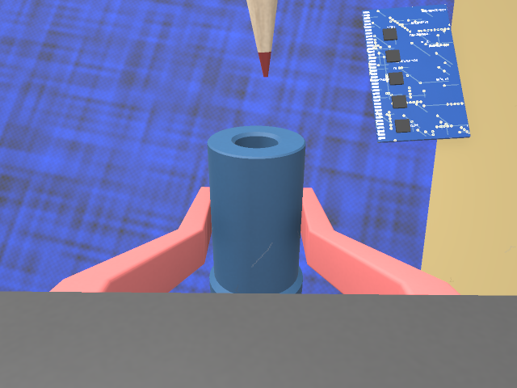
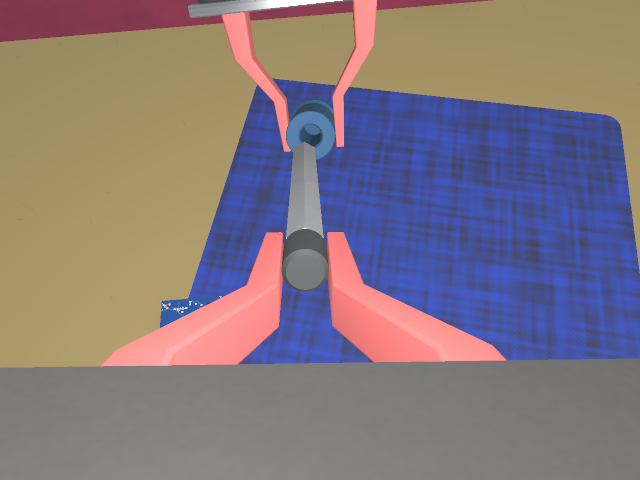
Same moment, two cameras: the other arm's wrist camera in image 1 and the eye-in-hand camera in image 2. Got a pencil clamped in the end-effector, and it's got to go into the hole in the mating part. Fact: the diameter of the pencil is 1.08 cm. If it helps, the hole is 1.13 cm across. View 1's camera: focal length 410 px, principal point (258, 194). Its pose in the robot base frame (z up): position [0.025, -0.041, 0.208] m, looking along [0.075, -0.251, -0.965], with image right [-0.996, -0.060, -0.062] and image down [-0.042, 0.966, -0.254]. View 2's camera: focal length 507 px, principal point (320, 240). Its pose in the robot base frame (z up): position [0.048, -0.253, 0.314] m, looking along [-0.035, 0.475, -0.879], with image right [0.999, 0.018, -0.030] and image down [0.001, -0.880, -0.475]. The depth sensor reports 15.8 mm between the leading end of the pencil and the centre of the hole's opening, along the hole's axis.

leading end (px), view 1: (265, 76)
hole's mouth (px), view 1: (256, 139)
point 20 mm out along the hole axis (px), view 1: (256, 58)
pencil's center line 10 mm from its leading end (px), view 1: (263, 32)
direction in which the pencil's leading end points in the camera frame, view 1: [0.06, 0.91, 0.41]
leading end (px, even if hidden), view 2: (304, 143)
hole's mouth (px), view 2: (310, 136)
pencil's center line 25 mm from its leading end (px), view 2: (304, 154)
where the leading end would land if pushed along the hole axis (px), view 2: (306, 137)
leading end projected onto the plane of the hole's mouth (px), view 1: (265, 139)

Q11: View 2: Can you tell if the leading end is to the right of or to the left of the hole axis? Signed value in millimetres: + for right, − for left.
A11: -2.1

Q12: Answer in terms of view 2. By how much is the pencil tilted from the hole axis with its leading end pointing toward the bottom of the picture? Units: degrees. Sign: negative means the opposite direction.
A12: -1

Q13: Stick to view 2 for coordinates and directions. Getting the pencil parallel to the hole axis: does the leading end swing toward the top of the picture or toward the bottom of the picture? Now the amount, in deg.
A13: 1° down

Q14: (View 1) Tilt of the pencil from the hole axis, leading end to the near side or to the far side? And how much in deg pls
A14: 2° to the near side

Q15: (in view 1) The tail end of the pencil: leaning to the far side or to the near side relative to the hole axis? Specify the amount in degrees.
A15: 2° to the far side
